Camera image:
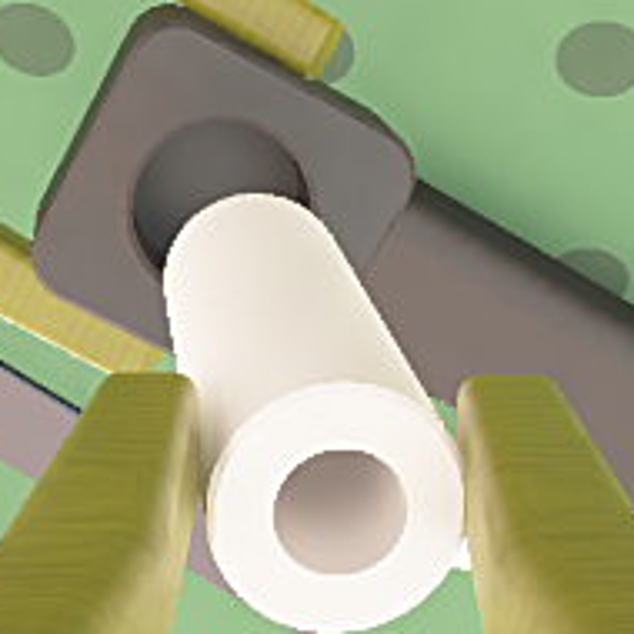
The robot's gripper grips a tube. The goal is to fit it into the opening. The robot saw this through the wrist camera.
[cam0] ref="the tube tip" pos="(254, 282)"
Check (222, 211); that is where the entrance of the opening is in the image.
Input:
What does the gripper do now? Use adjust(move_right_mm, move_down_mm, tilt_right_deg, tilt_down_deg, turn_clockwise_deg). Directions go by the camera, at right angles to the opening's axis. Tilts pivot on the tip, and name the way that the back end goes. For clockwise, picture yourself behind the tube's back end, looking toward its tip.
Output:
adjust(-1.3, -1.9, 0, 0, 0)
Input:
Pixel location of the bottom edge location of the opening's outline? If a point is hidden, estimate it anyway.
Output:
(224, 298)
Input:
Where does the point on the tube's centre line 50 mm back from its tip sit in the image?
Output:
(325, 474)
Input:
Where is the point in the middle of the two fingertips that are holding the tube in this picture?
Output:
(328, 441)
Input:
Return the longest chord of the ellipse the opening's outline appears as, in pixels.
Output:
179 px
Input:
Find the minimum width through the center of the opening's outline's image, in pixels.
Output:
175 px
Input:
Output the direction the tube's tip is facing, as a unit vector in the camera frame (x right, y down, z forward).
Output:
[-0.12, -0.33, 0.94]
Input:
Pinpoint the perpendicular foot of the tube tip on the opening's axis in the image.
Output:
(239, 262)
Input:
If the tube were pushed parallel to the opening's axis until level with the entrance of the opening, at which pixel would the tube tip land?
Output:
(235, 230)
